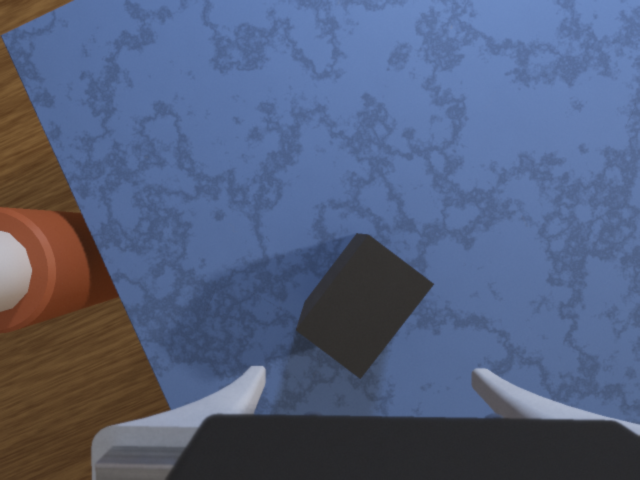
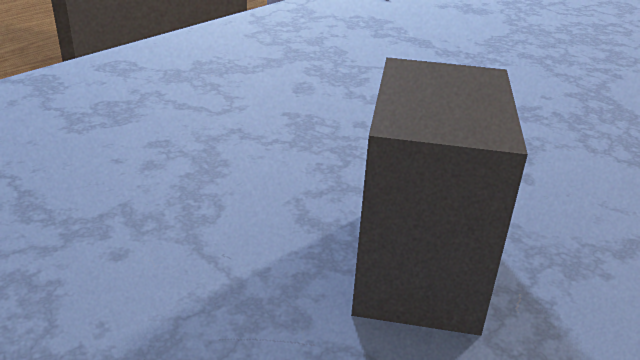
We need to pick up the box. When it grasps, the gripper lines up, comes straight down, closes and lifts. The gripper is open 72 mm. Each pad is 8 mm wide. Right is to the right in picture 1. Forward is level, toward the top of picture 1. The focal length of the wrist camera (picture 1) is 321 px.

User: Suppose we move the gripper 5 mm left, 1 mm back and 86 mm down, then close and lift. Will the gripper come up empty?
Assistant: No

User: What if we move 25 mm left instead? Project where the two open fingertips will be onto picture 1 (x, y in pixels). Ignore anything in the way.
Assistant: [196, 375] and [400, 377]

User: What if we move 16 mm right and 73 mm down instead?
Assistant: [317, 319] and [443, 320]

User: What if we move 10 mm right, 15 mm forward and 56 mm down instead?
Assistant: [304, 298] and [442, 299]

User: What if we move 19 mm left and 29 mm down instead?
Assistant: [236, 346] and [399, 347]
